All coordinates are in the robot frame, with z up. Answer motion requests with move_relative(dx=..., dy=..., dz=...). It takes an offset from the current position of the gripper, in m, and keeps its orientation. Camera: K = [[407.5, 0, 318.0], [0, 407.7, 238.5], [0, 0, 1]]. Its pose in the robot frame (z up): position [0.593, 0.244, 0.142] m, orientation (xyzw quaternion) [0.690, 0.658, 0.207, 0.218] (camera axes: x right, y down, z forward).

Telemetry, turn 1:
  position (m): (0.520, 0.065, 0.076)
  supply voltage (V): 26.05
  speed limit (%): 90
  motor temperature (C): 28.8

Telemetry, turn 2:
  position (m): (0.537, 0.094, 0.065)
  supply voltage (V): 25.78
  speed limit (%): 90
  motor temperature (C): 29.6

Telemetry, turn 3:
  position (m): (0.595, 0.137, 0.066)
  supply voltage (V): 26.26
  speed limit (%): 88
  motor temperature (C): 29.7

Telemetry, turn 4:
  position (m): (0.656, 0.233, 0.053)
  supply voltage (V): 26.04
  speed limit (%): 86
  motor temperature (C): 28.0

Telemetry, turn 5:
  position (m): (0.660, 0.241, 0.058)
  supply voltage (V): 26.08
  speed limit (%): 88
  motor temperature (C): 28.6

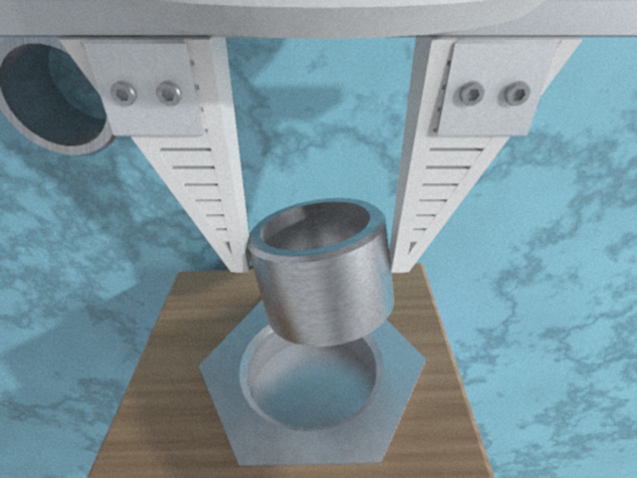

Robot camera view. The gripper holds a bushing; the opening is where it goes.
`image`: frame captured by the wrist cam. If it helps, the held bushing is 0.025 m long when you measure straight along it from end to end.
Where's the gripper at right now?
(0.660, 0.241, 0.058)
